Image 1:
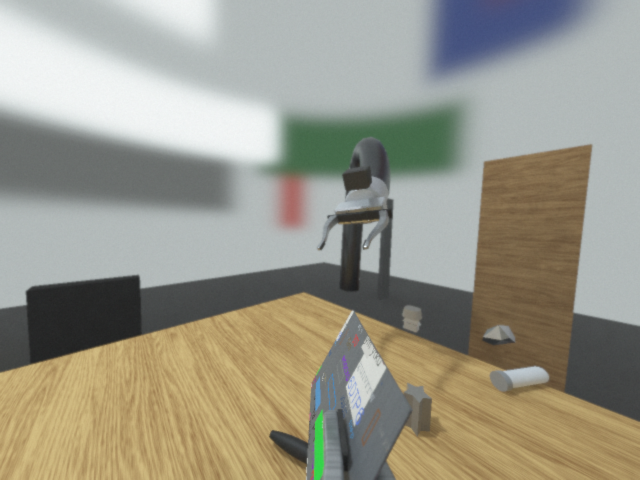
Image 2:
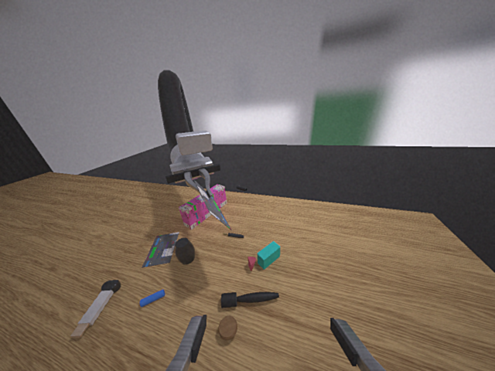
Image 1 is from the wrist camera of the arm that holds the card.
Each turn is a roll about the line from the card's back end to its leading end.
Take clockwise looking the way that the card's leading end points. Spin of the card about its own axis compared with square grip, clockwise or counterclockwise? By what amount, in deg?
28.6° clockwise
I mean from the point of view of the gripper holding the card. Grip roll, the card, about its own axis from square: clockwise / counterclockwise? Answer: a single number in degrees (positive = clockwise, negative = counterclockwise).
+28.6
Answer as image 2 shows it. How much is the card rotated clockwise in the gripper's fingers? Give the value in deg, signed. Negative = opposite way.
-28.6
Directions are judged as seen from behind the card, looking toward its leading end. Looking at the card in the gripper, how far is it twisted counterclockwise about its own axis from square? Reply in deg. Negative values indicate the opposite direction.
-28.6
